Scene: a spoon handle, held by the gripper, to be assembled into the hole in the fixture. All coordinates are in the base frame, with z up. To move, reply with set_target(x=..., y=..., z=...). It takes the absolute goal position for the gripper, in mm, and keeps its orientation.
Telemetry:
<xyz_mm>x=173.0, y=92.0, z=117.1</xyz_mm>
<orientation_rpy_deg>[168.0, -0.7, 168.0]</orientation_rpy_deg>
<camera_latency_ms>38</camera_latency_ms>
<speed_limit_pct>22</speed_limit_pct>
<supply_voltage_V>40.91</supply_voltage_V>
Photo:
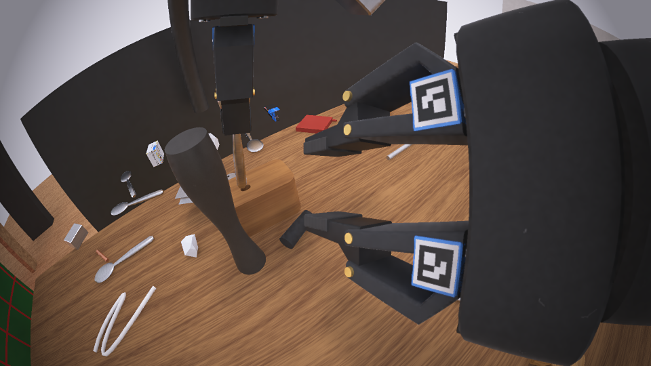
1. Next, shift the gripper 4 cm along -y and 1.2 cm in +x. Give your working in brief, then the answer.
Now at x=173.0, y=92.0, z=117.1
Move by x=12.0, y=-40.0, z=0.0
x: 173.0 + 12.0 = 185.0
y: 92.0 - 40.0 = 52.0
z: 117.1 + 0.0 = 117.1
Answer: set_target(x=185.0, y=52.0, z=117.1)
